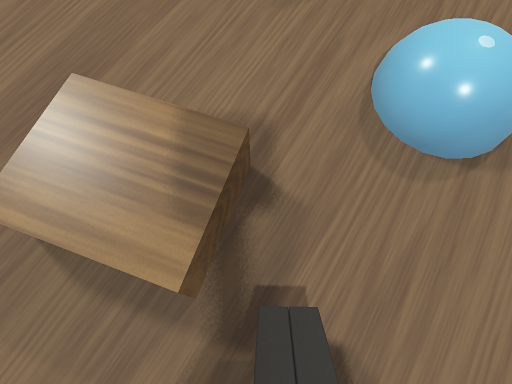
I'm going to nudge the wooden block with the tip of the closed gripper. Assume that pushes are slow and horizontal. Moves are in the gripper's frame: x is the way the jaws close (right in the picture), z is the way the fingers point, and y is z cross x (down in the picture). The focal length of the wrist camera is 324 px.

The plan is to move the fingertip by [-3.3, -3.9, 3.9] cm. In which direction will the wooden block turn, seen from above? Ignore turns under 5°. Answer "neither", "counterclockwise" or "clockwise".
counterclockwise
